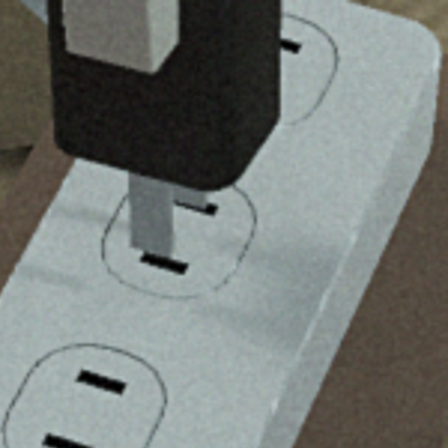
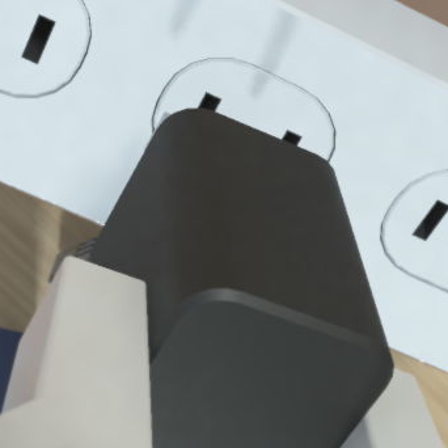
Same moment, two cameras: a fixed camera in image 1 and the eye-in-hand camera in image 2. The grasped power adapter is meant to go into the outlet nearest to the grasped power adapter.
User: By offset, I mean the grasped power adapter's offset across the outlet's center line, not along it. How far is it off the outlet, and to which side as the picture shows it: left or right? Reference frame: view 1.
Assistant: 1.4 mm to the left
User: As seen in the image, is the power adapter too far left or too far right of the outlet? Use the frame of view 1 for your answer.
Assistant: Too far left
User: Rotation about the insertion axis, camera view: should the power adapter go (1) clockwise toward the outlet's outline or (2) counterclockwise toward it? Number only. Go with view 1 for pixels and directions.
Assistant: 2
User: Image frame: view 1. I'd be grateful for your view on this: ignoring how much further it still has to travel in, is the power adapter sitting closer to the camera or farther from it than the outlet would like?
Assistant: closer
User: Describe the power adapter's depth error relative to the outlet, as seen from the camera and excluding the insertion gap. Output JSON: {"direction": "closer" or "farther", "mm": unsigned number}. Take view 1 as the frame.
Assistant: {"direction": "closer", "mm": 5.4}
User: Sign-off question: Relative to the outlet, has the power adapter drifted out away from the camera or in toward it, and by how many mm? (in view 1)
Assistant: In toward the camera, 5.4 mm
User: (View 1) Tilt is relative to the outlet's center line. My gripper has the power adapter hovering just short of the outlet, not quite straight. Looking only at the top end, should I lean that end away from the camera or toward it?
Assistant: Toward the camera.
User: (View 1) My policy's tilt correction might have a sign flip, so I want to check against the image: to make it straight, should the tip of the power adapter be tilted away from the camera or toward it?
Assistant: The tip should be tilted away from the camera.
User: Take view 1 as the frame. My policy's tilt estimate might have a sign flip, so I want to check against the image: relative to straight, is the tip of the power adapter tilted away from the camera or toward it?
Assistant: The tip is tilted toward the camera.
